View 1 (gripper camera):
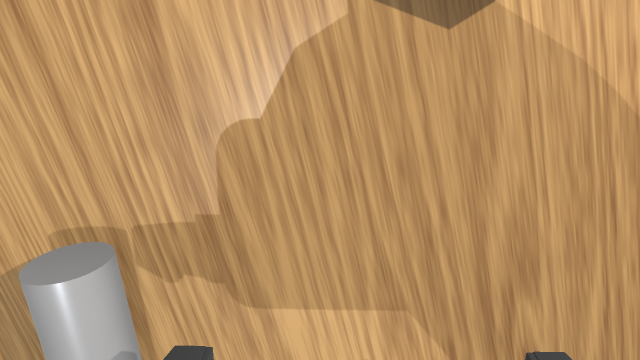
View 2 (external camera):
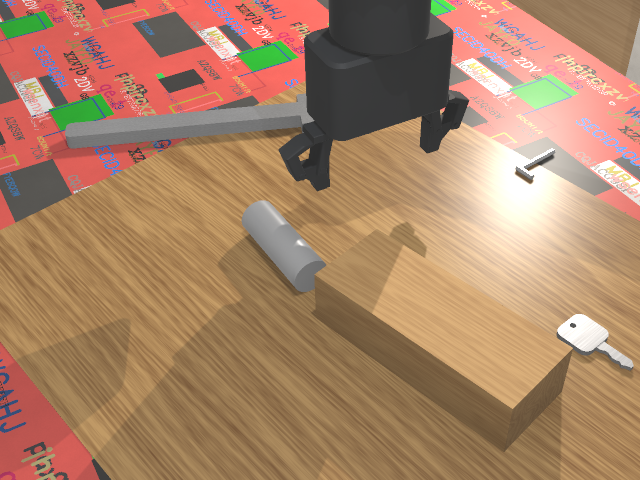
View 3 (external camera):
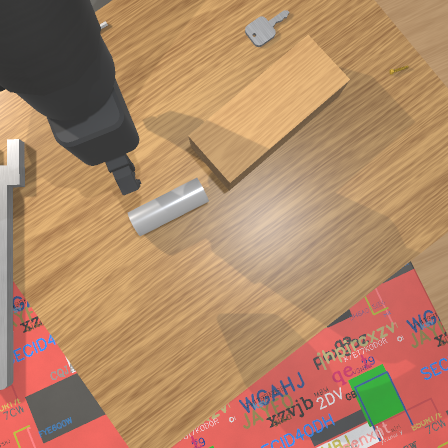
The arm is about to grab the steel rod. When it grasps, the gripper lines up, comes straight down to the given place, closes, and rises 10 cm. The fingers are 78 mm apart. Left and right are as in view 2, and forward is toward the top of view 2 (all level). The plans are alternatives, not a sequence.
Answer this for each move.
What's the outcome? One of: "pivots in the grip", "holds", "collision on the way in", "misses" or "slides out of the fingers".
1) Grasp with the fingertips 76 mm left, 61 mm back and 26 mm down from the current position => holds
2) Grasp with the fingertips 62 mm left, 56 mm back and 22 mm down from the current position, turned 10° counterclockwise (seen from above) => holds
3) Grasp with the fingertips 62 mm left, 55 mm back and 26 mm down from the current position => holds
